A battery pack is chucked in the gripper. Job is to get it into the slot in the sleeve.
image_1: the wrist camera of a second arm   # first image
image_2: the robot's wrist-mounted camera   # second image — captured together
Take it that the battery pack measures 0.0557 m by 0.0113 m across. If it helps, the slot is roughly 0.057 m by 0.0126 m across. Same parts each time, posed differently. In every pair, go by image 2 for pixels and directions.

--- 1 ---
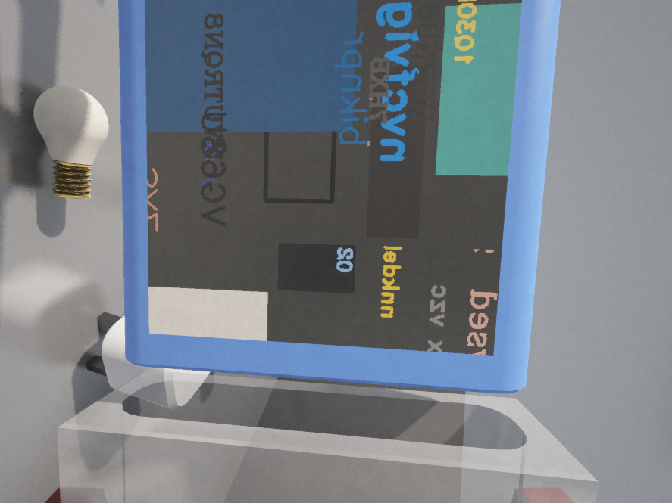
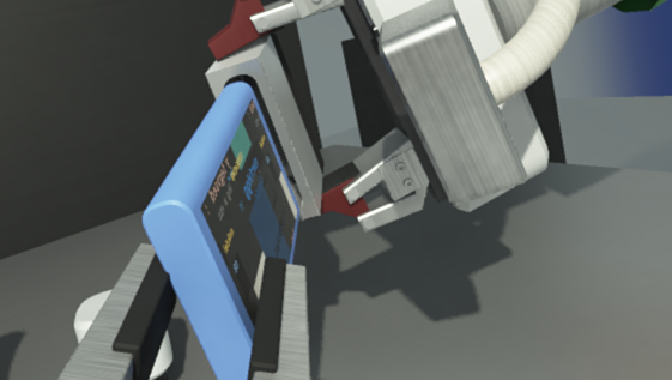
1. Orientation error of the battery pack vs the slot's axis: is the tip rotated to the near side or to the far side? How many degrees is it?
near side, 0.1°
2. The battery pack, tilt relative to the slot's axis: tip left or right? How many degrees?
right, 0.1°
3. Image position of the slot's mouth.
(264, 147)
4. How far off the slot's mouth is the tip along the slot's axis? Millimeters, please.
6.5 mm

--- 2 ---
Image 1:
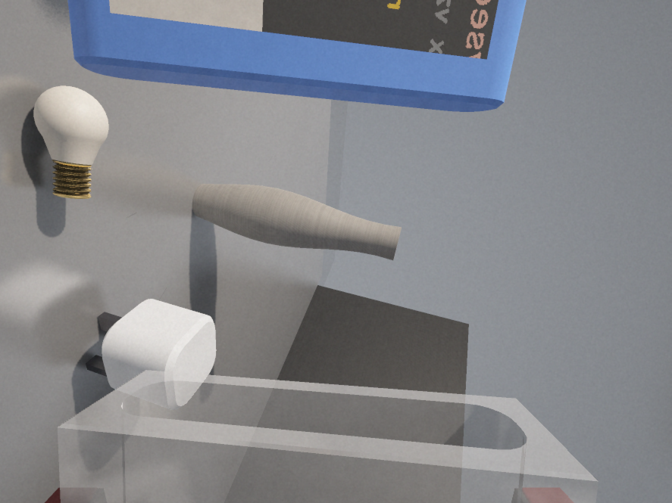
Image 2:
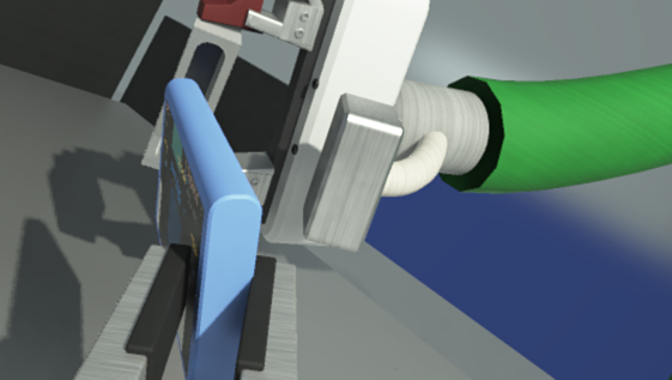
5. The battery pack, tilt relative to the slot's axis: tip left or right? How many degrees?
left, 12.3°
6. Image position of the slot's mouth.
(189, 105)
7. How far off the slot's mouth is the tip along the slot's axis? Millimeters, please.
44.8 mm

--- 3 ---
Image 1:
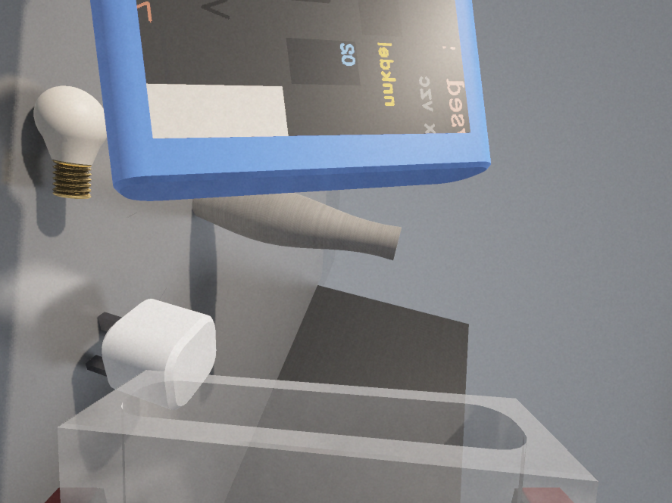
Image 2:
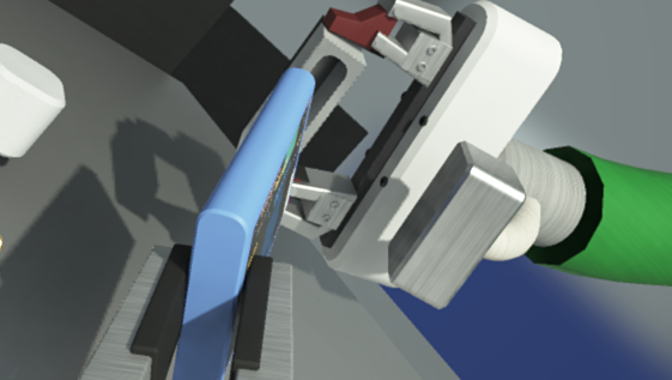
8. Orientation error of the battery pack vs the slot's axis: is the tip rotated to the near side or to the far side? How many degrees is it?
near side, 6.0°
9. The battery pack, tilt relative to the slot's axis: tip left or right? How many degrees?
right, 8.2°
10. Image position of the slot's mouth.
(297, 115)
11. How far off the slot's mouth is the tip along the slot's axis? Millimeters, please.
33.1 mm

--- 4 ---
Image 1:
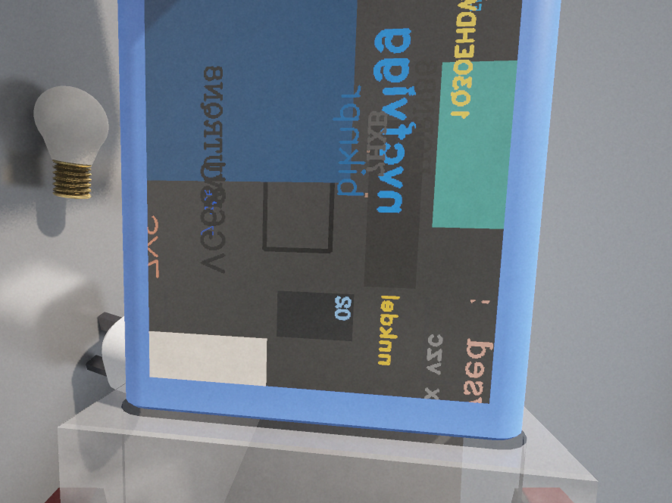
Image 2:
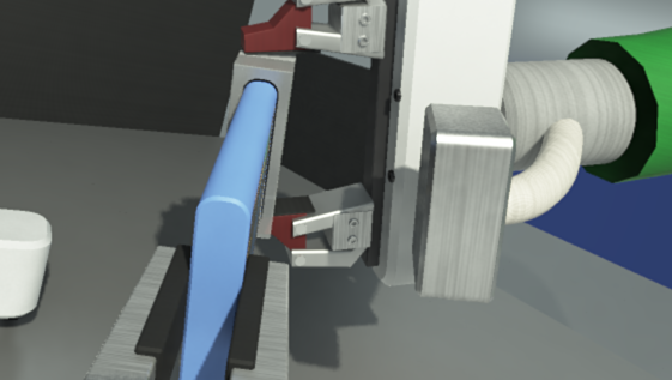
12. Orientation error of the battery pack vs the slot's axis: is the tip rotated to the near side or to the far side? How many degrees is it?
0.0°
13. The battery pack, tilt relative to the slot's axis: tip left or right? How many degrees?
0.0°
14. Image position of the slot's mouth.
(252, 155)
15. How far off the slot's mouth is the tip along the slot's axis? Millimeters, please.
0.4 mm
